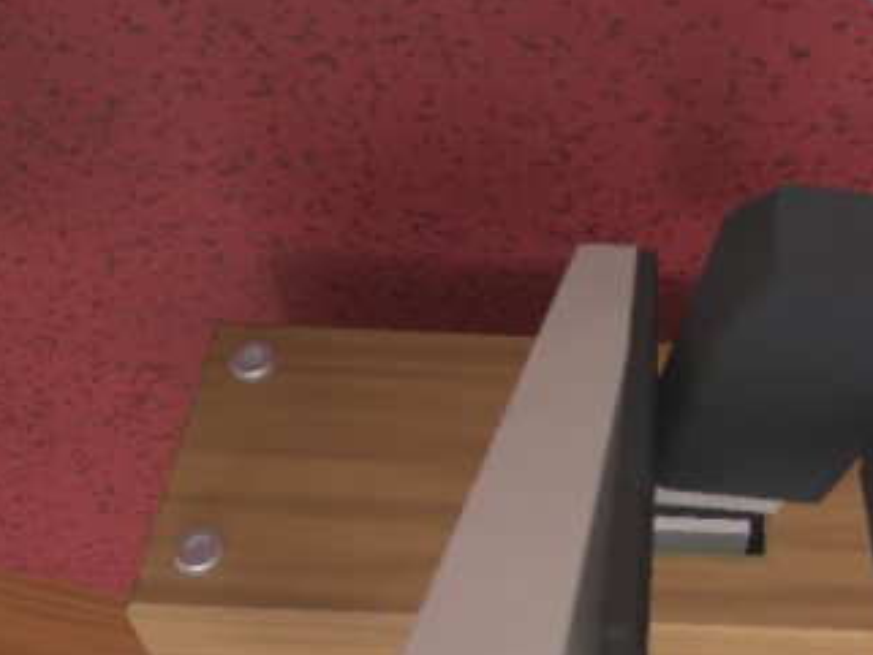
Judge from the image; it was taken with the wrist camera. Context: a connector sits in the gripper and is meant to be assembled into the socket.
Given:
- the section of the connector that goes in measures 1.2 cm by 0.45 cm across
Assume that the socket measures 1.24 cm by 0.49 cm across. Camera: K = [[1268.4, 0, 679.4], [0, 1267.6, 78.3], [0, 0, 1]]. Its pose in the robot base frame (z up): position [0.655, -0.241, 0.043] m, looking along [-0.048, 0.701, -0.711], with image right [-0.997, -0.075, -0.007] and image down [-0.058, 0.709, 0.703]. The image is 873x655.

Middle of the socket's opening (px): (702, 529)
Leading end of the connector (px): (712, 483)
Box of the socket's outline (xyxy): [639, 504, 765, 556]
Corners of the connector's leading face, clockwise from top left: (649, 453), (775, 466), (775, 514), (646, 502)
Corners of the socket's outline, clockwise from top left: (640, 504), (763, 509), (765, 556), (639, 551)
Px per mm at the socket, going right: 10.1
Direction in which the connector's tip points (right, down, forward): [-0.17, 0.57, 0.81]
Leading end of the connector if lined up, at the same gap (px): (712, 476)
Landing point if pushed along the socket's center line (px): (702, 536)
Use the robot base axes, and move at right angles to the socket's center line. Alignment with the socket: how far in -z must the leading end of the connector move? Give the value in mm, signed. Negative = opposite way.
0.7
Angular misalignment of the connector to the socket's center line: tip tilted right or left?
Left
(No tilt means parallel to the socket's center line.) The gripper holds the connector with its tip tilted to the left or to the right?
The tip is tilted to the left.
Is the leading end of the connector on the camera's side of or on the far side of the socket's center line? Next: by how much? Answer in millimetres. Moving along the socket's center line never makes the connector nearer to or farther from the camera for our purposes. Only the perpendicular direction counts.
Camera's side, 0.7 mm
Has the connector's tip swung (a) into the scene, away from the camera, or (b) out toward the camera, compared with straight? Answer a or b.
a
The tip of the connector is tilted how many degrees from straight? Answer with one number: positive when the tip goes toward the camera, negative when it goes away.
-9°
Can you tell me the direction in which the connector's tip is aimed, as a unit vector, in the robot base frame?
[0.10, 0.98, -0.18]
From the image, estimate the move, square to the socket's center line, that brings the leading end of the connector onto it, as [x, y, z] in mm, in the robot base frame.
[0.0, 0.0, -0.7]
